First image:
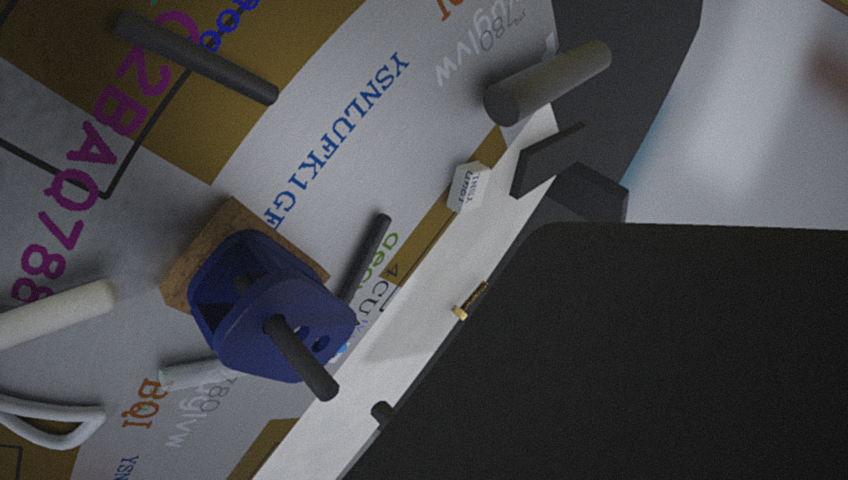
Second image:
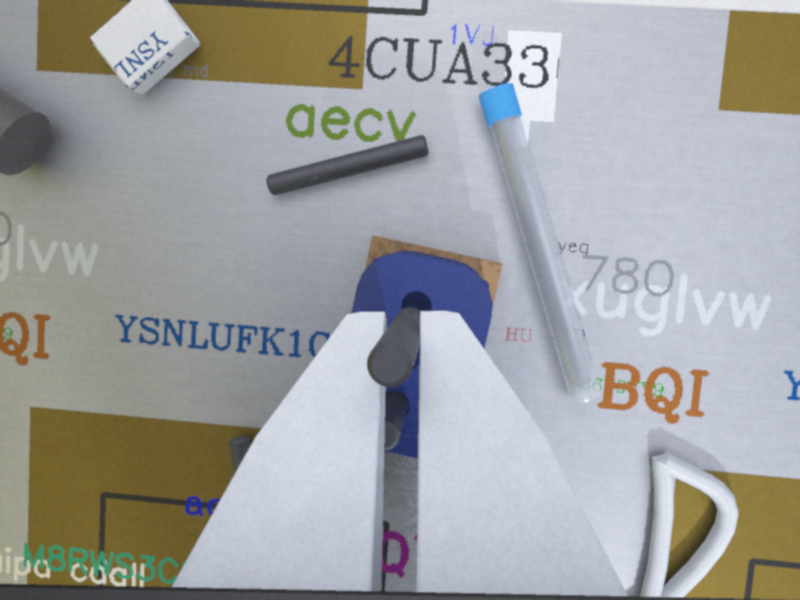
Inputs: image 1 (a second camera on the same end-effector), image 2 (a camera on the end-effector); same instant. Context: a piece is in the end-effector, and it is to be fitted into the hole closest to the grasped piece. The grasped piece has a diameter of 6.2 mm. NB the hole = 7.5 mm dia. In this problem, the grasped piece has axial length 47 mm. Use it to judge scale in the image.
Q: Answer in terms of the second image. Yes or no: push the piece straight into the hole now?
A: Yes. It's lined up and straight, so push it straight in.
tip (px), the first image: (376, 405)
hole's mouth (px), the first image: (320, 344)
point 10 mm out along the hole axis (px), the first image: (339, 364)
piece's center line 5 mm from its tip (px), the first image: (388, 417)
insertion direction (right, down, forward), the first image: [-0.70, -0.52, 0.49]
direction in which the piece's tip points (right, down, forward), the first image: [-0.70, -0.52, 0.49]
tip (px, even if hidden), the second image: (410, 322)
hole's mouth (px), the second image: (416, 306)
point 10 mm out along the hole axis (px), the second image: (414, 310)
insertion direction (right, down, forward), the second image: [0.08, -0.09, 0.99]
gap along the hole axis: 28.0 mm
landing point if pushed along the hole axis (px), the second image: (417, 307)
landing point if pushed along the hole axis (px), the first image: (319, 344)
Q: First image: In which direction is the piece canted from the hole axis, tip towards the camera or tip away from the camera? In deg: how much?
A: 0 degrees
